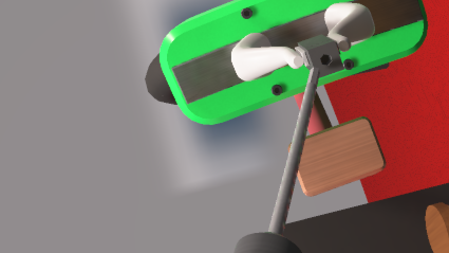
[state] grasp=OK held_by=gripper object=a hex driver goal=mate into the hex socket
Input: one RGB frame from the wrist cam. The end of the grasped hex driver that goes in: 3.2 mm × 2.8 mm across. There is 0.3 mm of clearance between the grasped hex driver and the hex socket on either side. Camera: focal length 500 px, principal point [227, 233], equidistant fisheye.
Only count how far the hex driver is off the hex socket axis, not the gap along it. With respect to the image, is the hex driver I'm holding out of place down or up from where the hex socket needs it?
down

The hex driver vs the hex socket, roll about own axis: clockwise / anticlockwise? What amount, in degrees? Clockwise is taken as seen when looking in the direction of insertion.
4.8° clockwise

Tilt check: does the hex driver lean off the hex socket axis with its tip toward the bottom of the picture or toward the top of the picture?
up

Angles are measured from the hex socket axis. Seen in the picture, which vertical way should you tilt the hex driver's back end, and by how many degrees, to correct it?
Up, 20.8°

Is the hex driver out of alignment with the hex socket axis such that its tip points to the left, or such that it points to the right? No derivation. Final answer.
right
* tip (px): [315, 71]
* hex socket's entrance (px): [326, 59]
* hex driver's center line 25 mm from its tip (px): [304, 115]
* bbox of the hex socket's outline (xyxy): [320, 54, 331, 65]
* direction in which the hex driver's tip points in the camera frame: [0.25, -0.73, 0.63]
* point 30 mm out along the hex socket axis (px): [347, 75]
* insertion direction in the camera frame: [0.00, -0.46, 0.89]

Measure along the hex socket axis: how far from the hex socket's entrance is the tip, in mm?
Hard to tell from nearly end-on: about 0 to 15 mm. A look from the side would settle it.
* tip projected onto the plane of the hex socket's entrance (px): [313, 69]
